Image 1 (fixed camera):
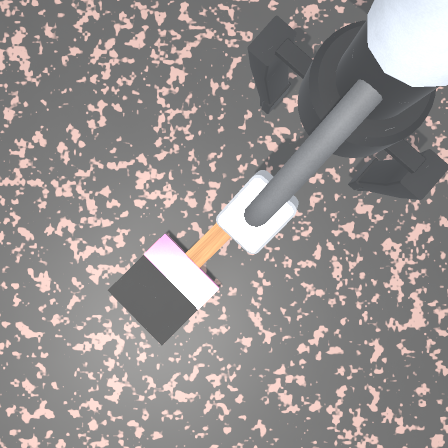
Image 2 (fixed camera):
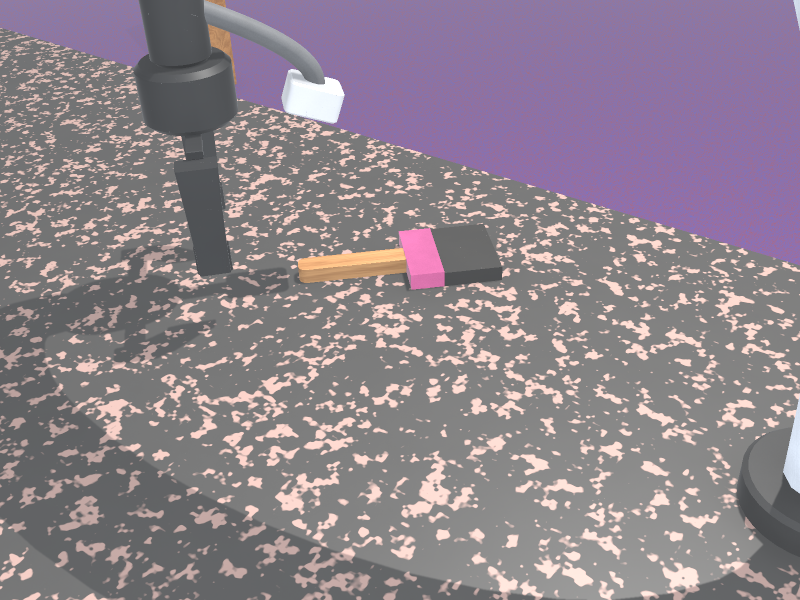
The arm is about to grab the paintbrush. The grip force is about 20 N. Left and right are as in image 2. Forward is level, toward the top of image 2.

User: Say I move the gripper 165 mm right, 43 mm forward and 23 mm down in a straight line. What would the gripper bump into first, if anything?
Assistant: Nothing
